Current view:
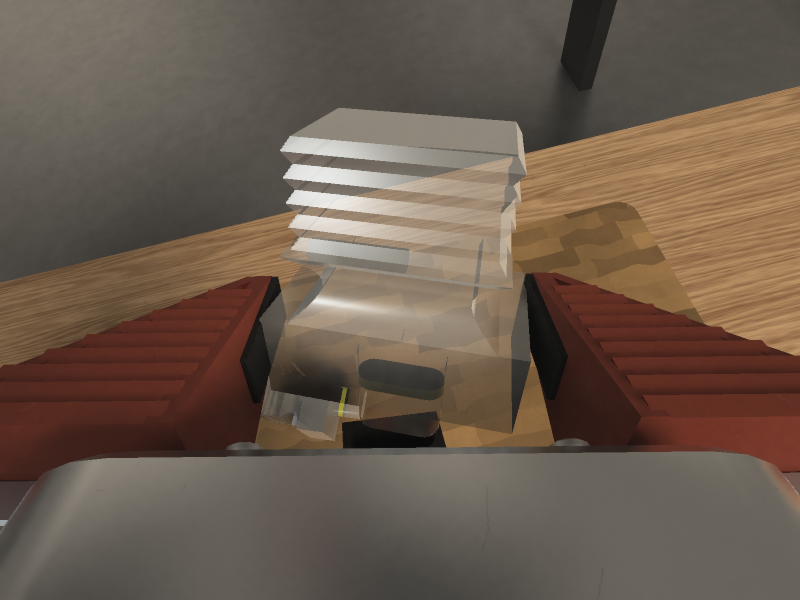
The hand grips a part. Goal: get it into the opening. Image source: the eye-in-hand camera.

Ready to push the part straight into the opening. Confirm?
No. Swing the part's back end 3° left, pivoting on its leading end. Roll it 20° counterclockwise, as seen from its back end. Move the part 1.6 mm left and 3.1 mm to the far side. Then slide it straight in.

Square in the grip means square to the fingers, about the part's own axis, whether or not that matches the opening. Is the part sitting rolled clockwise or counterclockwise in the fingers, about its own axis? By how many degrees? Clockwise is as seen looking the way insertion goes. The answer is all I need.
Clockwise, 12°

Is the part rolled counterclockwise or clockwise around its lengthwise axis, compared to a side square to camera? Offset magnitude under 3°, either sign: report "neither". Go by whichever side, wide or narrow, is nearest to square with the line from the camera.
Clockwise

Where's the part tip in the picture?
[398, 421]

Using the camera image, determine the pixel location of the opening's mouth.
[392, 437]

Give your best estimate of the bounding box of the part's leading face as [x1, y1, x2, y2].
[361, 406, 436, 437]

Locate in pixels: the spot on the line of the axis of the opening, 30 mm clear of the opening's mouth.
[389, 349]

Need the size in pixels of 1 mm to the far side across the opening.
3.1

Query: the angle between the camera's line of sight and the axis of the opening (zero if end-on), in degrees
39°

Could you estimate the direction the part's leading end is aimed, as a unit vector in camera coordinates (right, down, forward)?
[-0.03, 0.84, 0.55]

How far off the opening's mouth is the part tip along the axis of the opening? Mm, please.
9.7 mm

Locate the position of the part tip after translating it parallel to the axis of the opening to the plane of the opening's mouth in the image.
[399, 446]

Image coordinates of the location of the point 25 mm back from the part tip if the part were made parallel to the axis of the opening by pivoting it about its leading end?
[396, 342]

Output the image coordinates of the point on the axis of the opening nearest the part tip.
[391, 411]
